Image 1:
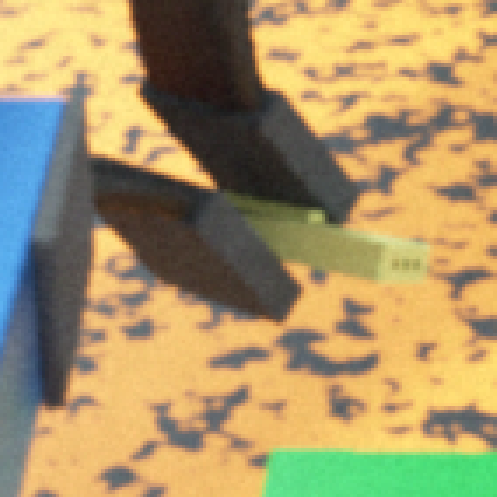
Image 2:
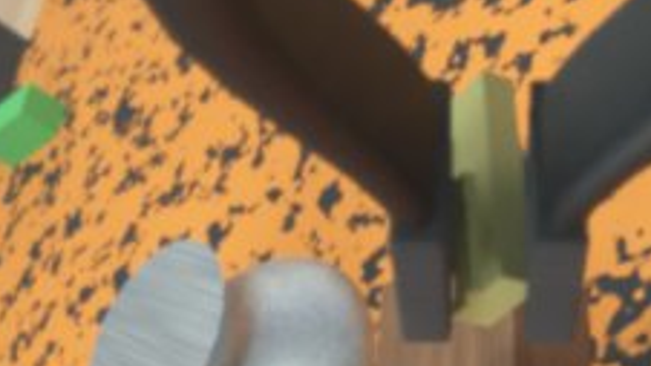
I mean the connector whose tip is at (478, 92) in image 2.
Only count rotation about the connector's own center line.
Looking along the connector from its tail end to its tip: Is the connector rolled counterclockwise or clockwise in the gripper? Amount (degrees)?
31 degrees clockwise

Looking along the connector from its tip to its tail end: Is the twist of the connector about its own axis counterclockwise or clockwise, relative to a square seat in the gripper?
Counterclockwise

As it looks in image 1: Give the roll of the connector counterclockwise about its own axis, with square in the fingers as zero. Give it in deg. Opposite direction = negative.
31
